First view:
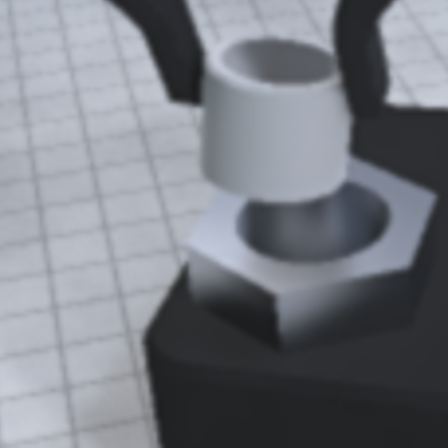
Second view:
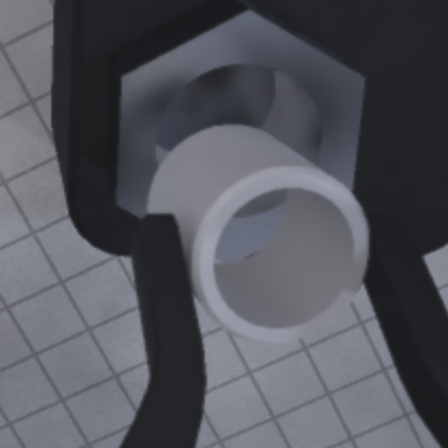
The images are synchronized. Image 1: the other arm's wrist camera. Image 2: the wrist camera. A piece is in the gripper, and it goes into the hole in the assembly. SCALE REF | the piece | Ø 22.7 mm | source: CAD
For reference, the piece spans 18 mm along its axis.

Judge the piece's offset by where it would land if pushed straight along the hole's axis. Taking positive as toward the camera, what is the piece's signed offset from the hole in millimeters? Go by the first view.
+2.3 mm
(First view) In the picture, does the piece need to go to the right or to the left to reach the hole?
It needs to go to the right.
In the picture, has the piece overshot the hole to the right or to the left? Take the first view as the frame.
It has overshot to the left.
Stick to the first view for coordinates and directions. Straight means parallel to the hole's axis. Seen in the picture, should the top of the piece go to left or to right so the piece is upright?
left
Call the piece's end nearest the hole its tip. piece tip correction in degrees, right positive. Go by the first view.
9
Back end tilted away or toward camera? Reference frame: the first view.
away
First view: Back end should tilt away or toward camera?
toward
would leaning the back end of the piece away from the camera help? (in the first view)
no
